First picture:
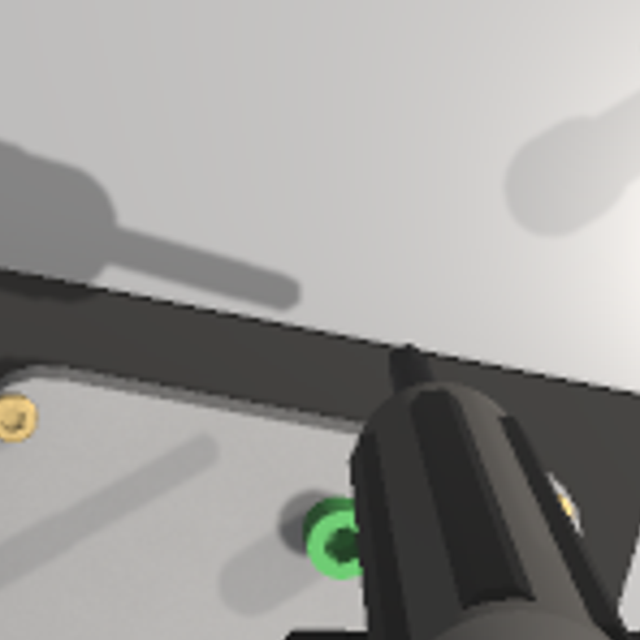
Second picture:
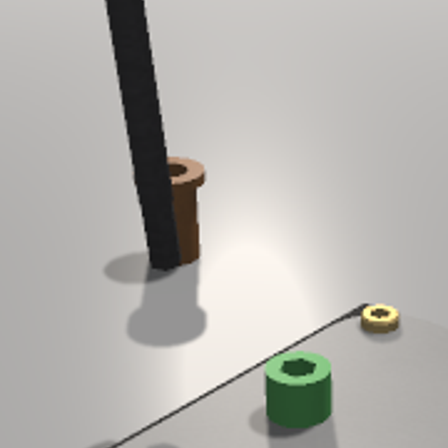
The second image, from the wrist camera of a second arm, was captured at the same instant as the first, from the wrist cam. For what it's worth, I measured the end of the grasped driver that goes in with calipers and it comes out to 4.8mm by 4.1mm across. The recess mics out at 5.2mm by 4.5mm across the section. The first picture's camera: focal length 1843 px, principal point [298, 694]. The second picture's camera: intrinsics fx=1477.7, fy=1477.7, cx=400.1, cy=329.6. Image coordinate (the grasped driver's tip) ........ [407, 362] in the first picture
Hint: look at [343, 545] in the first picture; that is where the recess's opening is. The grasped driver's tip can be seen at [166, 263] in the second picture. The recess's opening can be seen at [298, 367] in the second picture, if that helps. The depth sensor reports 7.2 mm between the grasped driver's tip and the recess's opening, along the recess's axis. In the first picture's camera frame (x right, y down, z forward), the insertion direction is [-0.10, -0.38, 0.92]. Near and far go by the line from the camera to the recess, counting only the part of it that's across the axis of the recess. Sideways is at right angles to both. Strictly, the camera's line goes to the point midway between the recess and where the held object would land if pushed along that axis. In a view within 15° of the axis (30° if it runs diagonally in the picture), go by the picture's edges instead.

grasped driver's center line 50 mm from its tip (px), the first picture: [438, 468]
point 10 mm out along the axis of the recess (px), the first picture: [354, 571]
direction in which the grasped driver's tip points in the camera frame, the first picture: [0.00, -0.36, 0.93]
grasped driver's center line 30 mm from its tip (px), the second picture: [134, 63]
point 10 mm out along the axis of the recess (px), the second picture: [296, 300]
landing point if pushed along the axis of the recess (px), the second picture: [169, 309]
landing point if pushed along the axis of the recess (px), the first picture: [397, 349]
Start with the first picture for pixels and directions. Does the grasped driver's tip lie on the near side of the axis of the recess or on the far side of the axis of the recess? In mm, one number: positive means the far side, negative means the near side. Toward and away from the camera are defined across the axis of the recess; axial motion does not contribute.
-18.3
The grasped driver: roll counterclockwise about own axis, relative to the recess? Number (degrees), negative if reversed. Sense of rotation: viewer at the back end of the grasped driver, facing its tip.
12
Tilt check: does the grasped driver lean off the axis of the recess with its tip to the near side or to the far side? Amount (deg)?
far side, 4°
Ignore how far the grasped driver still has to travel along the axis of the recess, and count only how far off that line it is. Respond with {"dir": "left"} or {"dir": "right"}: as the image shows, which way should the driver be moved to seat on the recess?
{"dir": "left"}
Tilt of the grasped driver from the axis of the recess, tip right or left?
right
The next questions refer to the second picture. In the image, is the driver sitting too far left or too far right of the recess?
Left
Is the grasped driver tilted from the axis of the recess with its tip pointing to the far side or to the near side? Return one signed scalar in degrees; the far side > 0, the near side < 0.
4
